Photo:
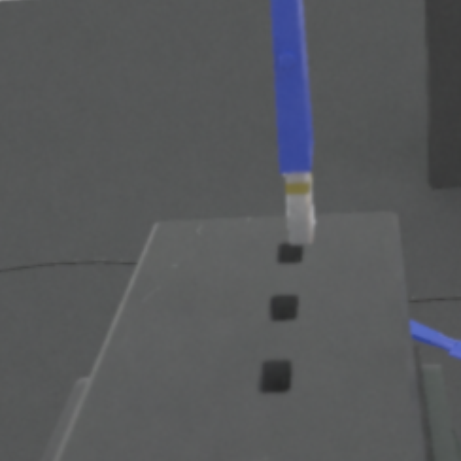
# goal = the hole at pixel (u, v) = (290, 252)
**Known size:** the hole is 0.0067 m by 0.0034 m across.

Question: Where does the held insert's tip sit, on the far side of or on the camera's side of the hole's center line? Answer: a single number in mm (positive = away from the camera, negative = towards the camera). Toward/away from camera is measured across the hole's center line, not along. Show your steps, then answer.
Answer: Tip at (302, 233), hole at (290, 252)
Gap along the axis ≈ 10.8 mm
Pushed straight in, it lands at (307, 321)
Its miss has a component of 69.6 px towards the camera
Scale that way ≈ 3.57 px/mm
Offset = 69.6 / 3.57 = 19.5 mm
Answer: -19.5
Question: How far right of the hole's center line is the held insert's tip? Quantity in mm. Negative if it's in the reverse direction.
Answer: 1.6
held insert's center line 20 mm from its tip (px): (290, 56)
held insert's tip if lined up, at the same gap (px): (284, 174)
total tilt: 0 deg
